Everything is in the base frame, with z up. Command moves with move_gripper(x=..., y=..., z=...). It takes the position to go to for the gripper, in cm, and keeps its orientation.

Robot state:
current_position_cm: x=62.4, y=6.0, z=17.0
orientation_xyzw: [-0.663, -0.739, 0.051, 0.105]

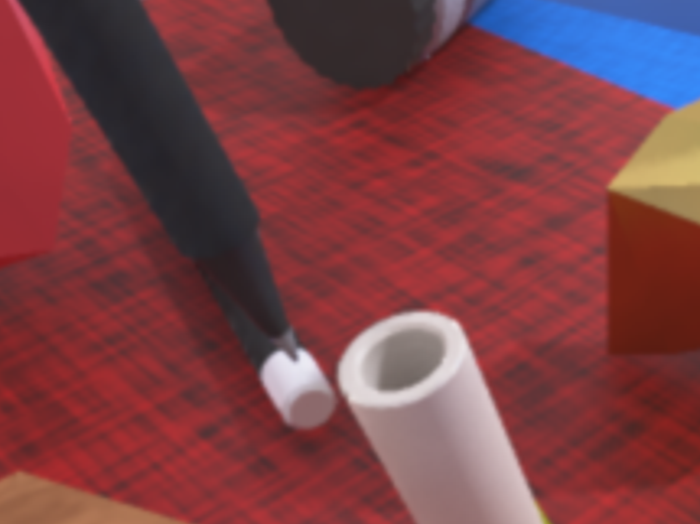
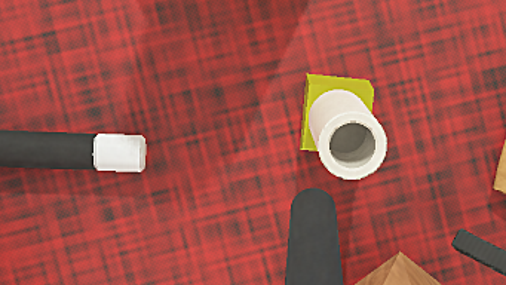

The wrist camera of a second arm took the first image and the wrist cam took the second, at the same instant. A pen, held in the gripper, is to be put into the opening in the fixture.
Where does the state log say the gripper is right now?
x=62.4, y=6.0, z=17.0
